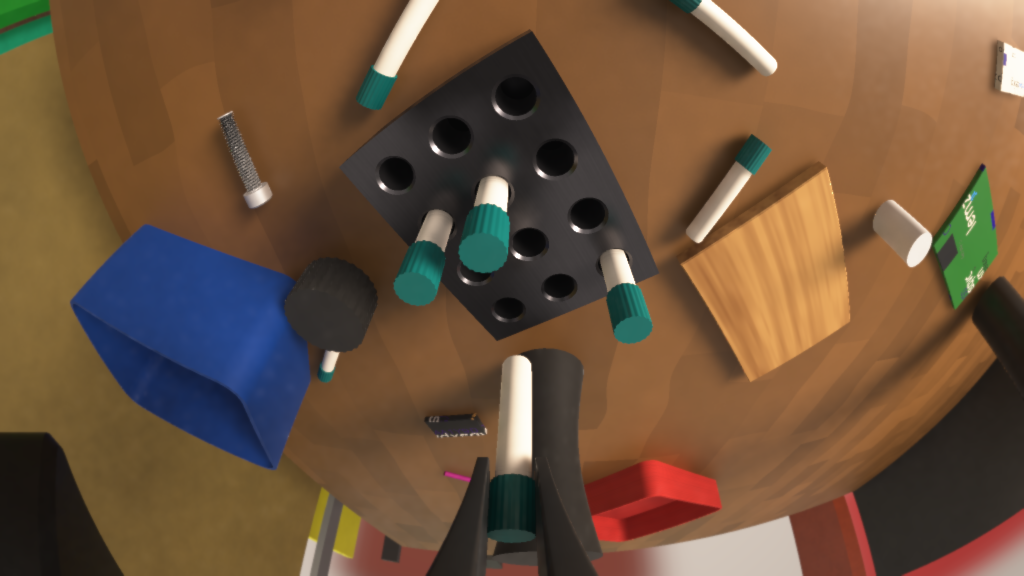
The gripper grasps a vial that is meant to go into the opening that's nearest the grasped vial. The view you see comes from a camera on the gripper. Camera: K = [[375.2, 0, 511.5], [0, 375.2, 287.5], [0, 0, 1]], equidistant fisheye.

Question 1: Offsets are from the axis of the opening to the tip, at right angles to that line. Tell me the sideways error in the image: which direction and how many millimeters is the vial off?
Right, 3.2 mm
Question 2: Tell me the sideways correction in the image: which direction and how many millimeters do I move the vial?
Left, 3.2 mm
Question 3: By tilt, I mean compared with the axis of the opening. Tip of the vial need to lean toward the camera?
Yes
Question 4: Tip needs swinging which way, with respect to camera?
Toward the camera.
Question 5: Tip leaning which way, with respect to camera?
Away from the camera.
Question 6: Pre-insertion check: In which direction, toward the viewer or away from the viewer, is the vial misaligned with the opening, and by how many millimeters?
Toward the viewer, 2.1 mm
